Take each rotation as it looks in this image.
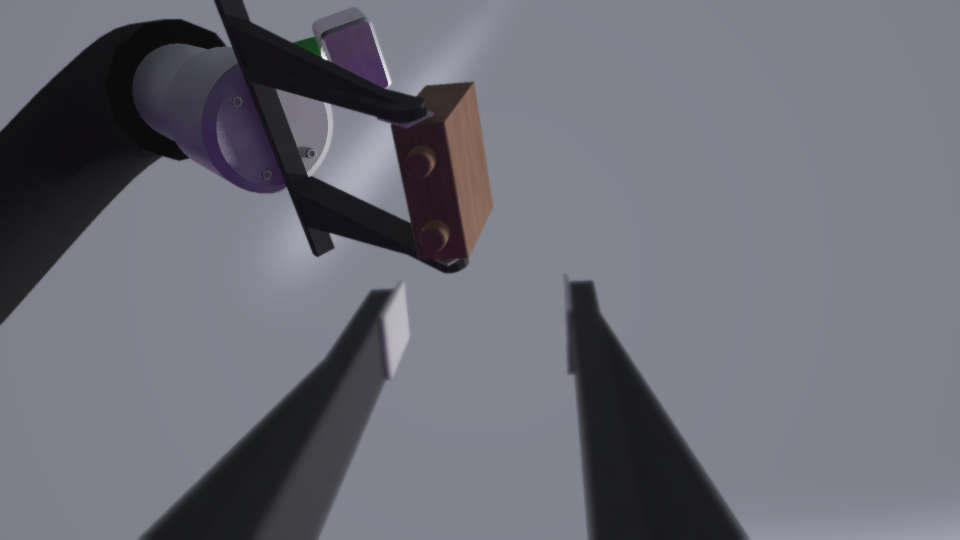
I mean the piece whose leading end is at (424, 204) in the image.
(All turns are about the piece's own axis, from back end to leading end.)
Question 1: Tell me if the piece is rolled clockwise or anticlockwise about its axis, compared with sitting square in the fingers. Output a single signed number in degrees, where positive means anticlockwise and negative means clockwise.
-4
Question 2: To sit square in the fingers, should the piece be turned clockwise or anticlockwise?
Anticlockwise
